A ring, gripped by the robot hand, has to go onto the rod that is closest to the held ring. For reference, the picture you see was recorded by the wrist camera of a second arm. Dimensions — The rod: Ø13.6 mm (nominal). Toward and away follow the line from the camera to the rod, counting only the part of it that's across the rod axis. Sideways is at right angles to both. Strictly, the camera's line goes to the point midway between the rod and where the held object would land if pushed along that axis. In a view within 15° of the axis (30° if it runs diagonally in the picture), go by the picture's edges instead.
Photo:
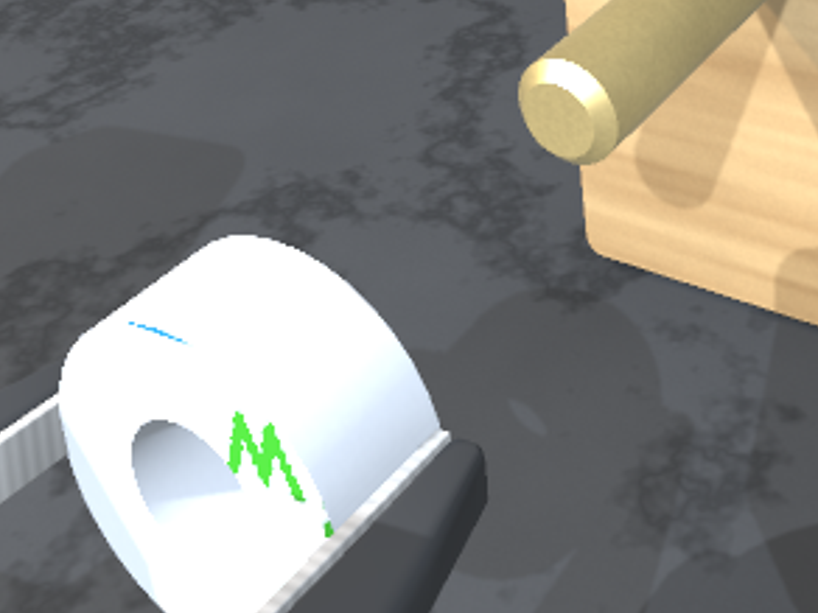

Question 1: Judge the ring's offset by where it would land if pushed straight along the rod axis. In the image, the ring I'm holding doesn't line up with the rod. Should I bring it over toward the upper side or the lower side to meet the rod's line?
upper
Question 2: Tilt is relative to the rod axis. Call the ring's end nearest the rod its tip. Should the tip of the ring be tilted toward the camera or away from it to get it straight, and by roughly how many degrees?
Toward the camera, 2.1°
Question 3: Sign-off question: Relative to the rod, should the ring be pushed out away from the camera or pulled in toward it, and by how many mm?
In toward the camera, 3.1 mm
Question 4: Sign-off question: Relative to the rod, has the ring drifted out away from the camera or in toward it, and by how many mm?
Out away from the camera, 3.1 mm
